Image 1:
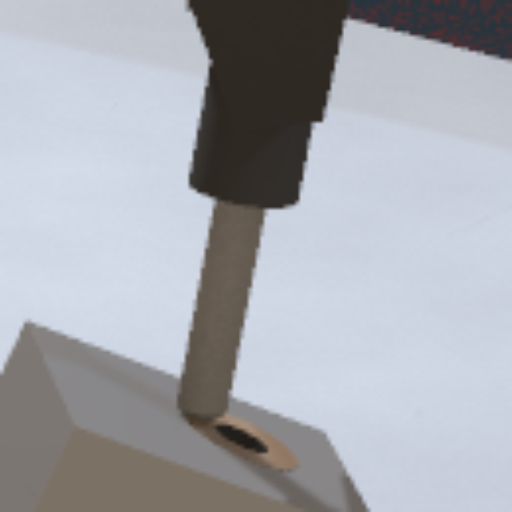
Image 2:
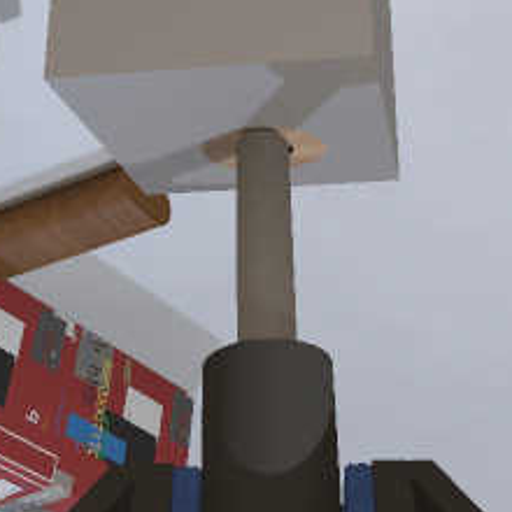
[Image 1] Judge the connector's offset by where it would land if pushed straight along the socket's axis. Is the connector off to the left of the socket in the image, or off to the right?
It's off to the left.

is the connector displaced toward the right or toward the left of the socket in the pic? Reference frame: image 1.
toward the left

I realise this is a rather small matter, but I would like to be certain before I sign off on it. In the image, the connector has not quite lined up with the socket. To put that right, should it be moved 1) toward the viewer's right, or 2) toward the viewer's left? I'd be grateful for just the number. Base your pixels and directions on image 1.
1

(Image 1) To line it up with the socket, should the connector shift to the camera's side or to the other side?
the other side

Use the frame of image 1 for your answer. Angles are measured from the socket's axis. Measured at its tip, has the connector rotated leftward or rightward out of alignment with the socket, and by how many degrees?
Rightward, 14.6°

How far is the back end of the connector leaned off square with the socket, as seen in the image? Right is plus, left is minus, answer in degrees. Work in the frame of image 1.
-14.6°

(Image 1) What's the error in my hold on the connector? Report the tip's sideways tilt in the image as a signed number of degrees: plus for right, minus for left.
14.6°
